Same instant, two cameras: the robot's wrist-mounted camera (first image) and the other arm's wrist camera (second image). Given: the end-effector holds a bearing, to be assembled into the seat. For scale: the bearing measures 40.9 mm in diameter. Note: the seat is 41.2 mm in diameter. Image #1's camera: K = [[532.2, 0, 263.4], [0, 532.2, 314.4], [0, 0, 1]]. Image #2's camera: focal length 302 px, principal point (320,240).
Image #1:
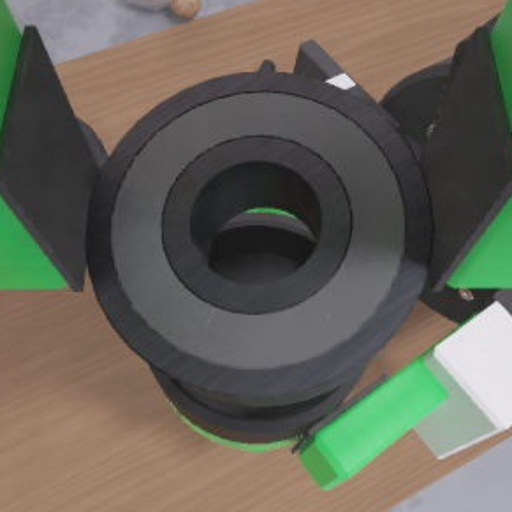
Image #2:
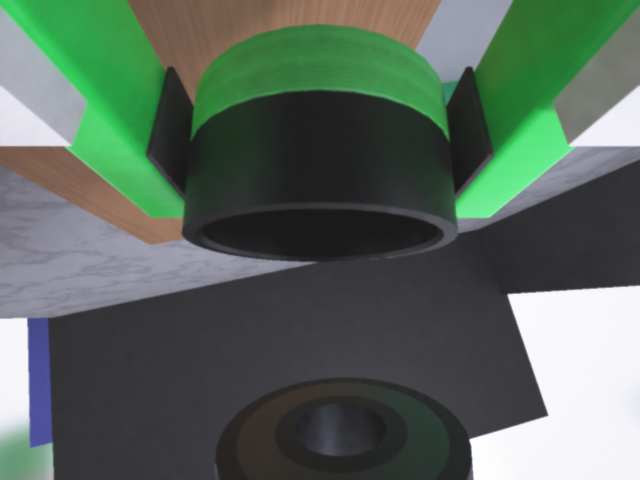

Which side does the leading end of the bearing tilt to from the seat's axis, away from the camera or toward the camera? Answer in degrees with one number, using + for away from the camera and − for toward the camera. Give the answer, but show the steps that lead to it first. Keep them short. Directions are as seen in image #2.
If it were straight, the bearing would be seen about 109° from end-on
It's seen about 119° from end-on
Its tail end leans 119 - 109 = 10° away from the camera, so its leading end points toward the camera
So: -10

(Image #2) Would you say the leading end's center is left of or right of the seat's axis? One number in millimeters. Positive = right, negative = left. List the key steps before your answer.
Leading end at (340,425), seat at (320,244)
Gap along the axis ≈ 31.4 mm
Pushed straight in, it lands at (338,247)
Its miss has a component of 18.2 px right
Scale that way ≈ 5.26 px/mm
Offset = 18.2 / 5.26 = 3.5 mm
So: 3.5

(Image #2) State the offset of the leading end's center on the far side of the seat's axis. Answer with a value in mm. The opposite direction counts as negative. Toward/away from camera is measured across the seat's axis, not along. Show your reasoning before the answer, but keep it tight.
Image #2: leading end at (340,425), seat at (320,244)
Image #1: leading end at (263,259), seat at (258,313)
Let g be the gap along the axis, d the offset away from image #2's camera, and s the offset to the right in image #2
s ≈ 3.4 mm
In image #2 it looks 31.3 mm out along the axis: 0.98 g + 0.2 d - 0.01 s = 31.3
In image #1 it looks 0.2 mm across the axis (right is positive): -0.75 d + 0.66 s = 0.2
Solving: g = 31.4 mm, d = 2.7 mm
So: 2.7

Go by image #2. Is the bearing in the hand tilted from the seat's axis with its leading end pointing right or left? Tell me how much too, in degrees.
left, 3 deg

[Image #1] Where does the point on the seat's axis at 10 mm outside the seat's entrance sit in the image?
(259,292)

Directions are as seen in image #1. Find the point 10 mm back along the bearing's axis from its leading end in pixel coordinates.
(257,231)

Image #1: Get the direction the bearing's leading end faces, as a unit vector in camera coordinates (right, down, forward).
[0.07, 0.23, 0.97]

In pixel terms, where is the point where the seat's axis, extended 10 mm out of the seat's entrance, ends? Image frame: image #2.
(320,299)

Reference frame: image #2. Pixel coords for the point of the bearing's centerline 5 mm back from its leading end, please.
(342,455)

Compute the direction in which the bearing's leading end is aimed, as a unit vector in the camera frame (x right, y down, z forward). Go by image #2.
[-0.05, -1.00, 0.05]

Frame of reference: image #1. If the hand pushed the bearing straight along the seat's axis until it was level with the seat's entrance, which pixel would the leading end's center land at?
(258,334)

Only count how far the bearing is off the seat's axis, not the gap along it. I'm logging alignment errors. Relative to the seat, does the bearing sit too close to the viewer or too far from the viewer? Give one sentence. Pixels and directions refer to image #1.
It sits too close to the viewer.

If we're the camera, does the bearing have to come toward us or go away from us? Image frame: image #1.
away from us
